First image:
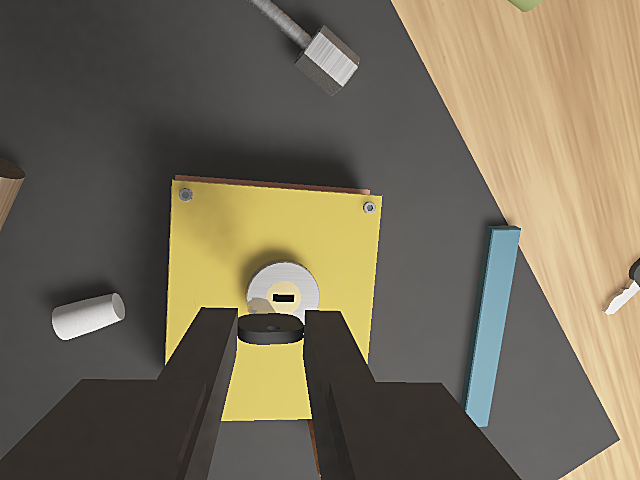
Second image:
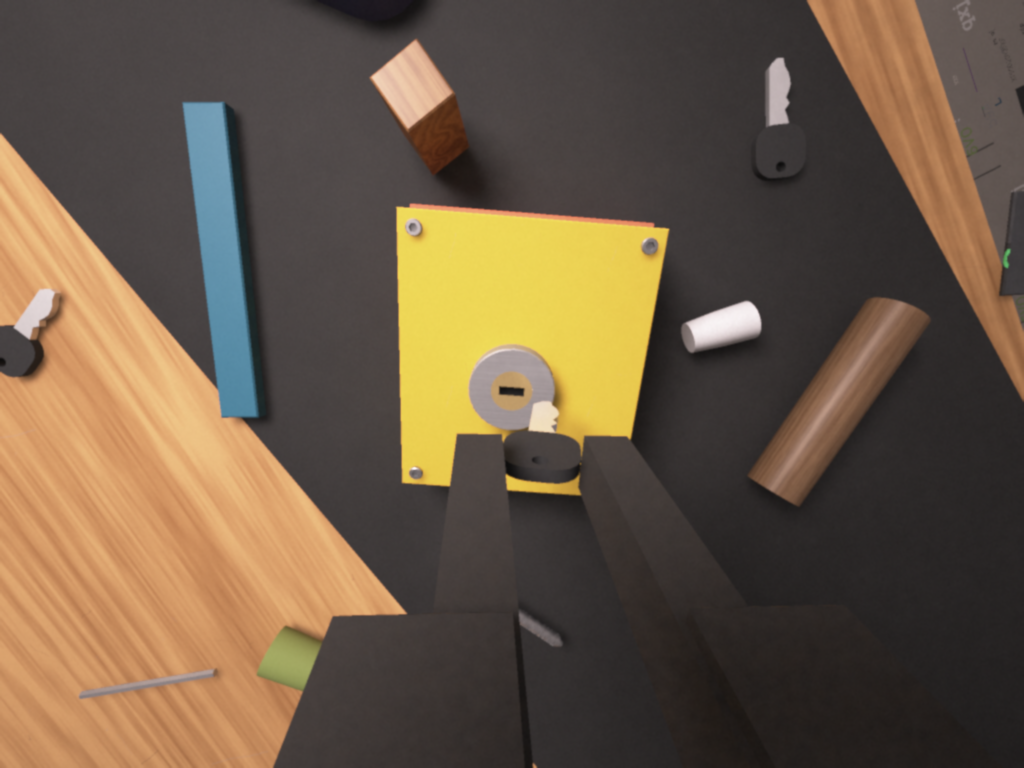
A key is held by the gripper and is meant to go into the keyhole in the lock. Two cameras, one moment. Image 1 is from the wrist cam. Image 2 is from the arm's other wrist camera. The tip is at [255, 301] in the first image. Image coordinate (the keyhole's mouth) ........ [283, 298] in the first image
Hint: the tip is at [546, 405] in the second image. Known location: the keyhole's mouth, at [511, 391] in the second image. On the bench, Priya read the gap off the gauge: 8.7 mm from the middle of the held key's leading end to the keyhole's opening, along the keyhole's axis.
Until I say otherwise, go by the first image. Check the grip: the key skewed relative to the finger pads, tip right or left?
left
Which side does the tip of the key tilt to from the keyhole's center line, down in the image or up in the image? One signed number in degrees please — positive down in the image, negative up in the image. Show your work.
Tip at [255, 301]
30 mm back along its center line: [268, 324]
If it were straight, that would be at [259, 325]
The difference has a component of 0.3 px up in the image
At about 3.11 px/mm, that's 0.3 / 3.11 = 0.1 mm
Its rear end leans asin(0.1 / 30) = 0° that way
So: 0
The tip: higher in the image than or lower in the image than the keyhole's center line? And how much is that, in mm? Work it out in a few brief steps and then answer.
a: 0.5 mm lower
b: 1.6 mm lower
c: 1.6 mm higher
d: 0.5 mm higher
Tip at [255, 301], keyhole at [283, 298]
Gap along the axis ≈ 8.7 mm
Pushed straight in, it lands at [254, 295]
Its miss has a component of 3.9 px up in the image
Scale that way ≈ 2.45 px/mm
Offset = 3.9 / 2.45 = 1.6 mm
So: c
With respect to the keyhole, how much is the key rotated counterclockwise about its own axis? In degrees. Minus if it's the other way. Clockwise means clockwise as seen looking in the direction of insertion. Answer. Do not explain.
1
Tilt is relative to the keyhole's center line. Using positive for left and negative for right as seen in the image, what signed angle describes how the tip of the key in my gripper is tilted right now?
5°
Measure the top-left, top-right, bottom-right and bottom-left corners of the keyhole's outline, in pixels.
[273, 294], [294, 294], [293, 302], [272, 301]
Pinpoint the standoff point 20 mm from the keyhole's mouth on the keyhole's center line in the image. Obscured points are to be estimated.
[289, 311]
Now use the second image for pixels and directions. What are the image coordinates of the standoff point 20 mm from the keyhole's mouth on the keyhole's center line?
[509, 414]
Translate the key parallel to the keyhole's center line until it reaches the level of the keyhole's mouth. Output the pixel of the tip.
[545, 395]
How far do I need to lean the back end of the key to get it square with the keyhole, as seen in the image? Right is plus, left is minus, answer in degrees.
5°
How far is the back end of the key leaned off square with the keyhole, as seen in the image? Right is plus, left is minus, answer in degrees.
-5°
